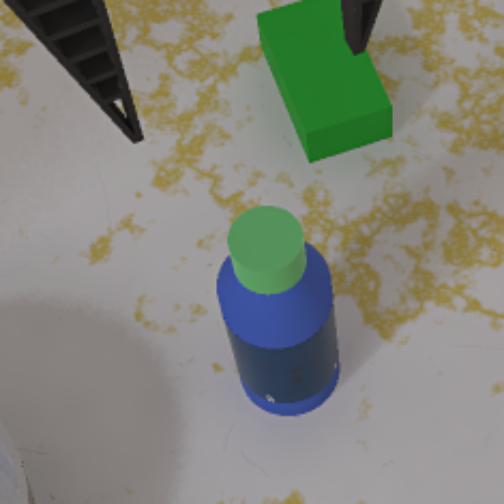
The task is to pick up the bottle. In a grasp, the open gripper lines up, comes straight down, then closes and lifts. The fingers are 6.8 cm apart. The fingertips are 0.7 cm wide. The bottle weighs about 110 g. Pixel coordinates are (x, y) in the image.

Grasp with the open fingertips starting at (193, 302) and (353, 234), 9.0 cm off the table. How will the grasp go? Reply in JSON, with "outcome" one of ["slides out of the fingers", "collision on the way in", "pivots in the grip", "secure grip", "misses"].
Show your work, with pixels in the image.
Way in: clear.
The fingers overlap it by 2.7 cm from their tips.
Width at the pads: 3.6 cm
Once gripped, the pads press on it about 30° from head-on.
Weight: about 110 g
Center of mass: (280, 319), 0.2 cm horizontally from the middle of where it's gripped
The pads can hold that.
Answer: {"outcome": "secure grip"}
